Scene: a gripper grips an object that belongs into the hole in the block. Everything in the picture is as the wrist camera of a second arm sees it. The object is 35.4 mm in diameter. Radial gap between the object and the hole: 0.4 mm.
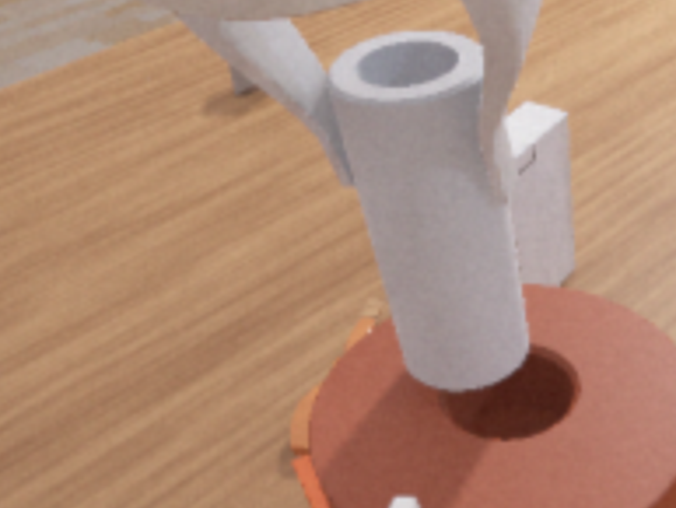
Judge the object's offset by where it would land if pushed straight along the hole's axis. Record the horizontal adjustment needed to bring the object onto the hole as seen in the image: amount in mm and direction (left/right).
10.2 mm right
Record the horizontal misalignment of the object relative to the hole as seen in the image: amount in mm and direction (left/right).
10.2 mm left
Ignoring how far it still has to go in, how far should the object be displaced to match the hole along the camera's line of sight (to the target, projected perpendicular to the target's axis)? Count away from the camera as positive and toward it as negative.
-11.5 mm
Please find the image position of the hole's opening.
(509, 389)
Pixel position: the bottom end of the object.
(466, 347)
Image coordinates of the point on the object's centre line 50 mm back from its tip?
(433, 189)
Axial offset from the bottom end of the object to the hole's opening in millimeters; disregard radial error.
7.7 mm
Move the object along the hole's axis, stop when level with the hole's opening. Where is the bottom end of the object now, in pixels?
(470, 367)
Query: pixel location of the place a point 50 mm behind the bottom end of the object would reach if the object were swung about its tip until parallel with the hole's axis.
(439, 190)
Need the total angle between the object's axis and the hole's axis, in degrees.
2°
